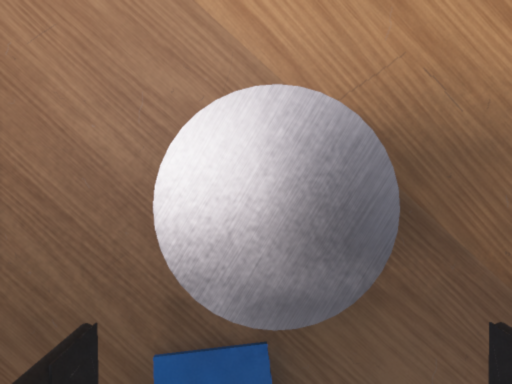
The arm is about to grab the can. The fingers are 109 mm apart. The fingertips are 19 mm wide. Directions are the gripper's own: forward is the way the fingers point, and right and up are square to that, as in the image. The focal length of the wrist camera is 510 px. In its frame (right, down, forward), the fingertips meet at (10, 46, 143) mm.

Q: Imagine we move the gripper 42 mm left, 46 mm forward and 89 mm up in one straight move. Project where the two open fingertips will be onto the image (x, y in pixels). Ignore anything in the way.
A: (19, 69) and (319, 66)

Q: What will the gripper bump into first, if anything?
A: The can

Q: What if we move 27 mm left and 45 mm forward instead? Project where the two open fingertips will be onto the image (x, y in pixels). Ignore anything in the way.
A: (63, 312) and (359, 311)

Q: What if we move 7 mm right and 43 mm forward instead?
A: (155, 312) and (455, 311)

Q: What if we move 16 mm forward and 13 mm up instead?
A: (113, 295) and (466, 294)
